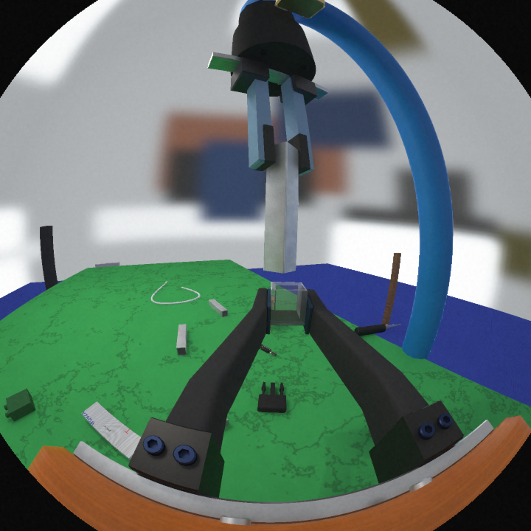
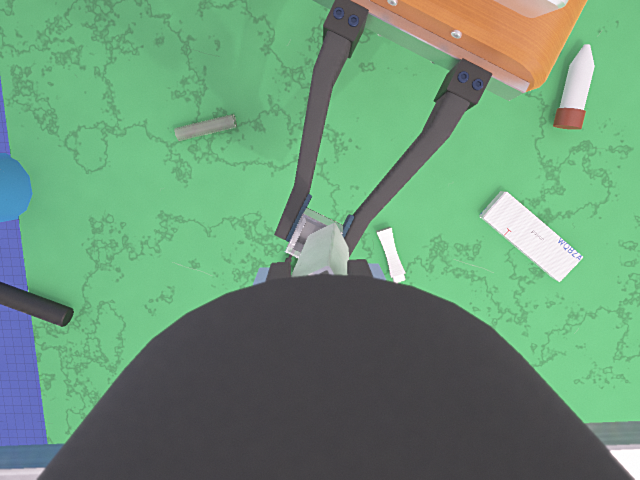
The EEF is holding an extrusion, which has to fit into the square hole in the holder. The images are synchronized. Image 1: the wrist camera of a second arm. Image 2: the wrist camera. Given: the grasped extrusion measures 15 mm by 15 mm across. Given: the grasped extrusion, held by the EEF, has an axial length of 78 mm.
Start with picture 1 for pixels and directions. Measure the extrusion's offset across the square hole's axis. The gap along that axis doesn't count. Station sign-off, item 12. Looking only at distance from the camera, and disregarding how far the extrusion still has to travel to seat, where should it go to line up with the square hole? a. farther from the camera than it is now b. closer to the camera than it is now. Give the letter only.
a
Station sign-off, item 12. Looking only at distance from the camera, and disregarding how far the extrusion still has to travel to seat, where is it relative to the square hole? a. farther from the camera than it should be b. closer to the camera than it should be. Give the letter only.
b
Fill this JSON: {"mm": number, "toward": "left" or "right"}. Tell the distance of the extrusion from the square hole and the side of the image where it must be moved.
{"mm": 6, "toward": "right"}
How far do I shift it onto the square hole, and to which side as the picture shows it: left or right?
6 mm to the right
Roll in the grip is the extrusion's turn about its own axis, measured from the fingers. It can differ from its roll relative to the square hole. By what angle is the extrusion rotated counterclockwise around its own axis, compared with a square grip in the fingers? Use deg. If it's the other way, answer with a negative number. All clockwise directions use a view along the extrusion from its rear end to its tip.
25
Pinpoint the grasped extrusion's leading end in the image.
(279, 270)
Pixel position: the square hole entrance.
(288, 285)
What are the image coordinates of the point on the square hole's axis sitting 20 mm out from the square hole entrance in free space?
(289, 254)
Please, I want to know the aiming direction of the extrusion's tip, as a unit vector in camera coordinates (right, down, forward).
[-0.03, 0.99, 0.13]
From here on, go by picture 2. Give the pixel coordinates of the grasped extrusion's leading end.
(328, 242)
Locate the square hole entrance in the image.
(313, 242)
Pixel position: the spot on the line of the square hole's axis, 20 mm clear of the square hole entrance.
(310, 251)
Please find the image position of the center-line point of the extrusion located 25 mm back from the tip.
(326, 255)
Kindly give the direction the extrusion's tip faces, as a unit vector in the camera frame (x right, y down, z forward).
[0.06, -0.20, 0.98]
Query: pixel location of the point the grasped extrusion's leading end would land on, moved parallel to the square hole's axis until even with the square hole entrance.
(329, 238)
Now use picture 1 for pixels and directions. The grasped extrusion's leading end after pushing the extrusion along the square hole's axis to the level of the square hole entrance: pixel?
(279, 287)
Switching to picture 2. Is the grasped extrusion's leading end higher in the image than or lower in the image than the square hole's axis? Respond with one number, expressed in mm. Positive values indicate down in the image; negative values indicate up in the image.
-2
